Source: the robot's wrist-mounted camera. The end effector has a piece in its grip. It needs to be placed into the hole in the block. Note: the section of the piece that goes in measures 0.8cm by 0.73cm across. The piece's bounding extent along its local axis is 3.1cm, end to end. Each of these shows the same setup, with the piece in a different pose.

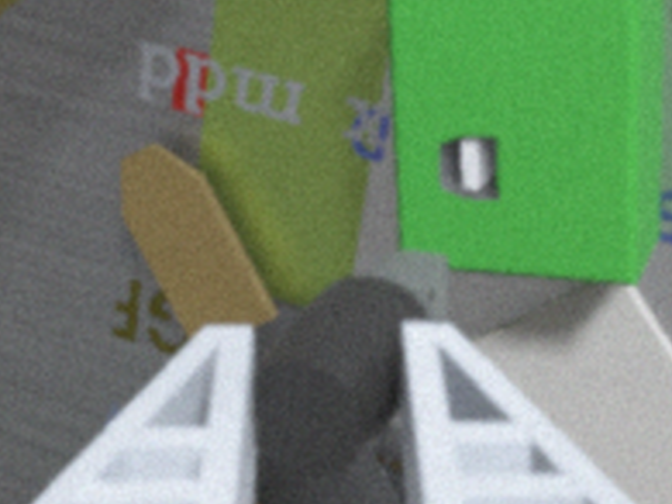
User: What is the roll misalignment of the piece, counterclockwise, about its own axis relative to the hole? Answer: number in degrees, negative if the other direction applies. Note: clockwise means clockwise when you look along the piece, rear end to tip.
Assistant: -4

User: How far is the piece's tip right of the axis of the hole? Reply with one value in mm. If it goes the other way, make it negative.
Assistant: 5.8

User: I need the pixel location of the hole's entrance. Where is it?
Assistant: [468, 167]

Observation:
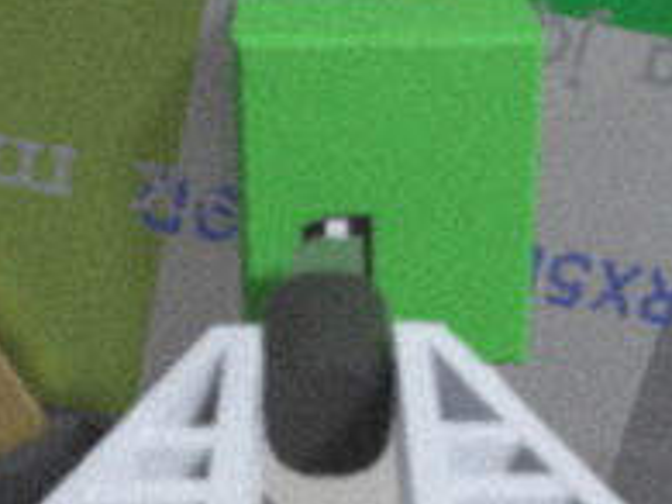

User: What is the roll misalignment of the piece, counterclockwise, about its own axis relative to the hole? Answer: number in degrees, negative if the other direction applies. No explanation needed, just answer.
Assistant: 0

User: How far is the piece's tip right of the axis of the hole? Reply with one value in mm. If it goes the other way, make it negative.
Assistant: -1.2

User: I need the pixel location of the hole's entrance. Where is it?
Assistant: [337, 250]

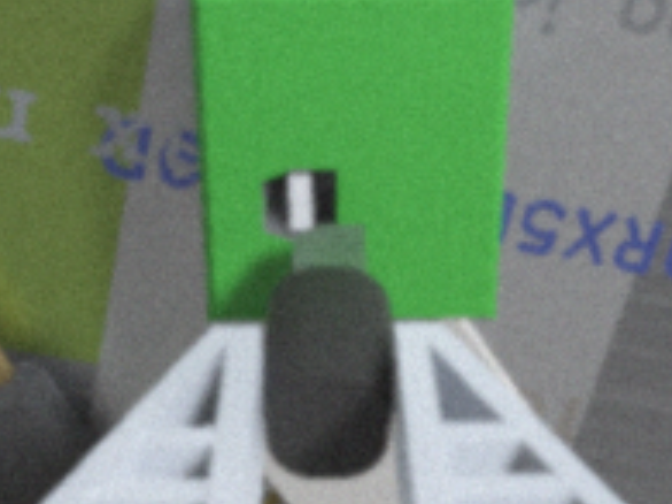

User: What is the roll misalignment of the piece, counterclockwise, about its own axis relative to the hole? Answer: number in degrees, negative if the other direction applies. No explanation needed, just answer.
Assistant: 0

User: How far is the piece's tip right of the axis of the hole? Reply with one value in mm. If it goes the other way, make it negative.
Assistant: 3.2

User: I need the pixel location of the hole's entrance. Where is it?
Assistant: [300, 206]

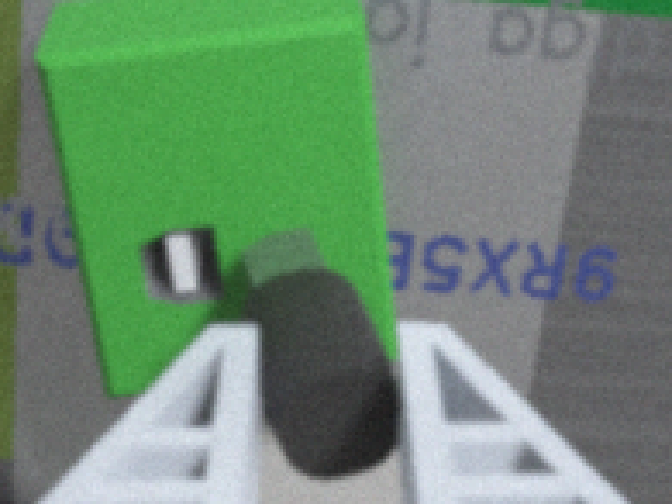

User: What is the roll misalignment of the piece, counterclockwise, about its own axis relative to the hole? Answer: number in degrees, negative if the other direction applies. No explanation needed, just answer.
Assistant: 1

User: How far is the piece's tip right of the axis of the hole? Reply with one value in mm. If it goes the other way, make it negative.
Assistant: 10.2

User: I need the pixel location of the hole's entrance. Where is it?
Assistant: [181, 267]

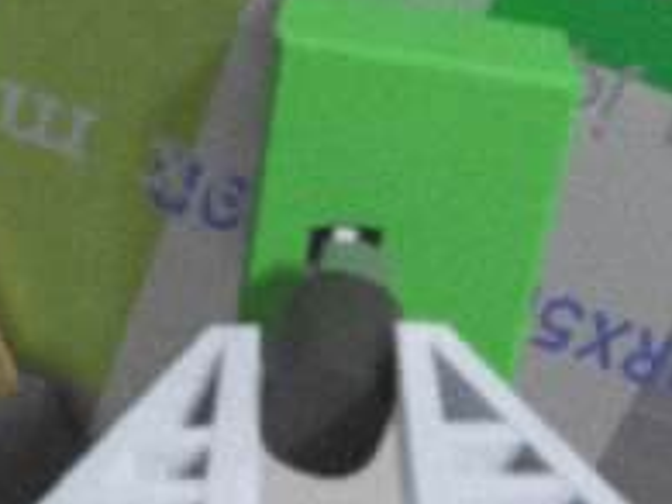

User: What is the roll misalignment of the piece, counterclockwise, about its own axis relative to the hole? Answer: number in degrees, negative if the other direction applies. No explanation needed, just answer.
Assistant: -12

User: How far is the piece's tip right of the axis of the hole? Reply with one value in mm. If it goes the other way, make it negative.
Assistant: 1.0

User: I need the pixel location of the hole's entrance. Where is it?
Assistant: [341, 259]

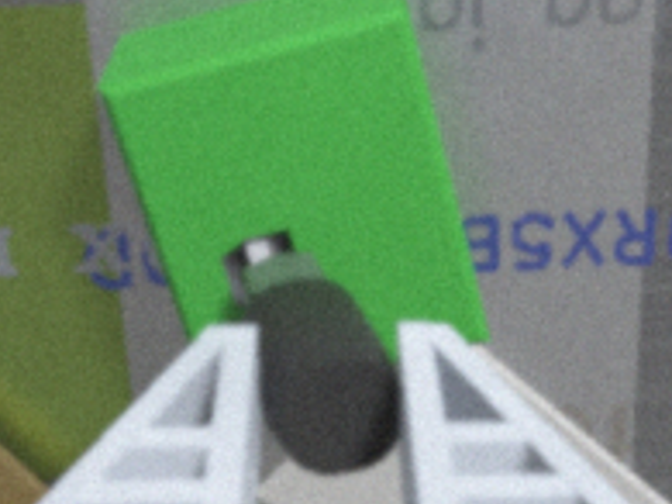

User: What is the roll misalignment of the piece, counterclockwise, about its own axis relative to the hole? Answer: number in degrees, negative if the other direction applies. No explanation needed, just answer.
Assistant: -14

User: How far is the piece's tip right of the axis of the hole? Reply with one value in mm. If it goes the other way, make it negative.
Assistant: 1.6

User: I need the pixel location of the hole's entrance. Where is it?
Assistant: [264, 273]

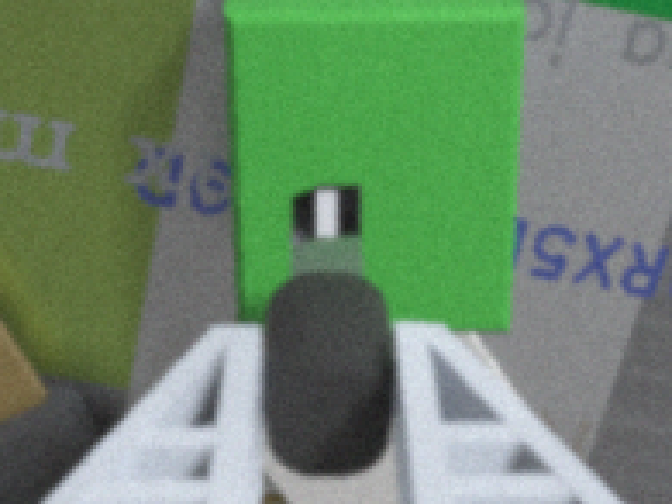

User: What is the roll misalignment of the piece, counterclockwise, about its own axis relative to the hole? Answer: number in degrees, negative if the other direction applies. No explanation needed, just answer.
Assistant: 0

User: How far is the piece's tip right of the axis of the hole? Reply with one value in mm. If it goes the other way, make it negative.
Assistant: 0.0

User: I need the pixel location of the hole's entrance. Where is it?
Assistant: [326, 220]

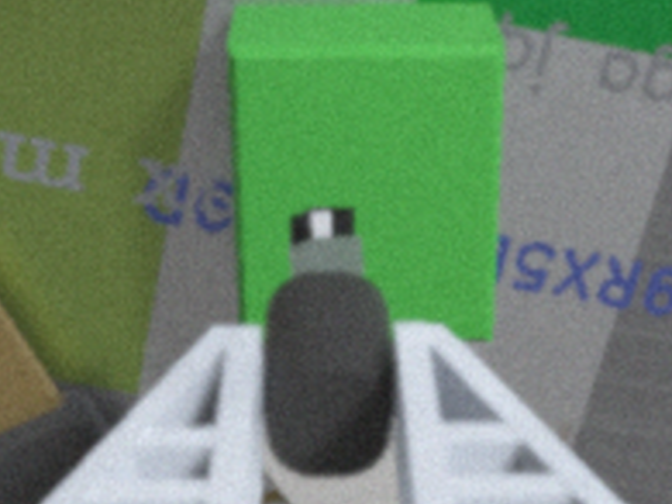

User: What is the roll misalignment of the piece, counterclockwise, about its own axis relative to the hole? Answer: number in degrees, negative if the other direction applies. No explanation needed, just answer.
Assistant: 0

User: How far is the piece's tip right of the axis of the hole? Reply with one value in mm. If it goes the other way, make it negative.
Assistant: 0.5

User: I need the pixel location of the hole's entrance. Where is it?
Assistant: [321, 239]
